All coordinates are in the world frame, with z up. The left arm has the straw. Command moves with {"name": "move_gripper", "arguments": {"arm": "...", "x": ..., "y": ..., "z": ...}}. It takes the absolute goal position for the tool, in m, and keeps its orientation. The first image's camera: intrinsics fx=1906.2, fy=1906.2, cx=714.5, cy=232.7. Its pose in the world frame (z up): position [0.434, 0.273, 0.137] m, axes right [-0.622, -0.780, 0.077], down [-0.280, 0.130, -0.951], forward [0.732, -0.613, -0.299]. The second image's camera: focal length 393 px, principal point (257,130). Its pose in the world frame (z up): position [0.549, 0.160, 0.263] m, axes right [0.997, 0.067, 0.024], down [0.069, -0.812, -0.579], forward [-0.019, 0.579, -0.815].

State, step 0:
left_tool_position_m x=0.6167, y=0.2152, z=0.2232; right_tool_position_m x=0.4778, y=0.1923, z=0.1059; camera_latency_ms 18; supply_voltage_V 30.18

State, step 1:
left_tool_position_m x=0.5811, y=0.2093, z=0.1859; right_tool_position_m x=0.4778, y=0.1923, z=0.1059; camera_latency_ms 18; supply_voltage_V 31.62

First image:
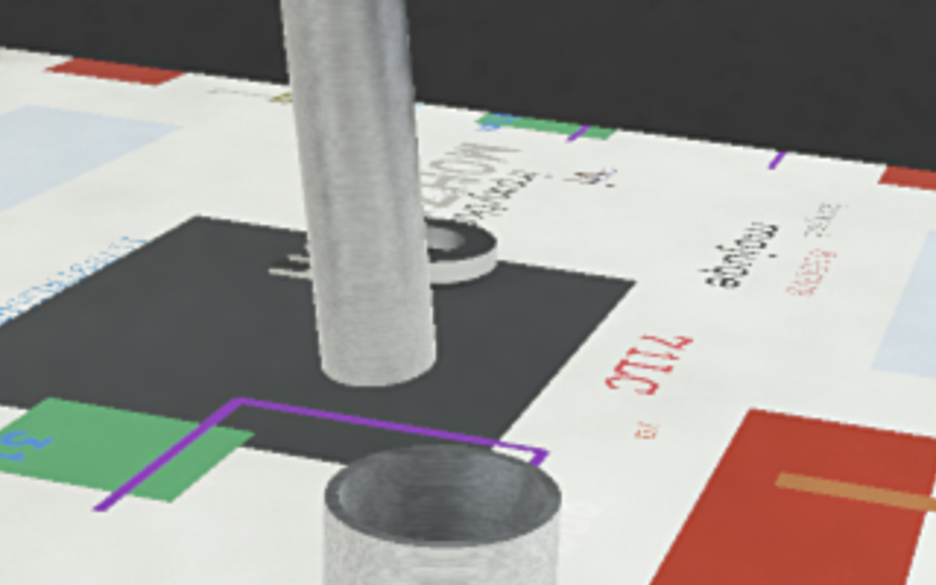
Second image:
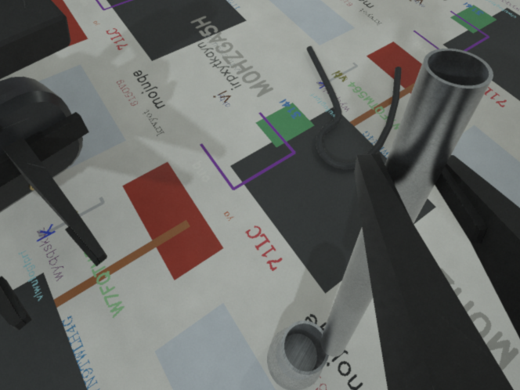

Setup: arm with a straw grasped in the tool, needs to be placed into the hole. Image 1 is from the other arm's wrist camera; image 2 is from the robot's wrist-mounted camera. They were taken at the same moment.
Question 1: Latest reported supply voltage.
31.62 V

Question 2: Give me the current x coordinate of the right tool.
0.4778

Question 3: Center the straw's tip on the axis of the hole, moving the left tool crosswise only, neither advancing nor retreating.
{"name": "move_gripper", "arguments": {"arm": "left", "x": 0.5702, "y": 0.2082, "z": 0.1859}}

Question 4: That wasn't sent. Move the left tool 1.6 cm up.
{"name": "move_gripper", "arguments": {"arm": "left", "x": 0.5811, "y": 0.2093, "z": 0.2019}}
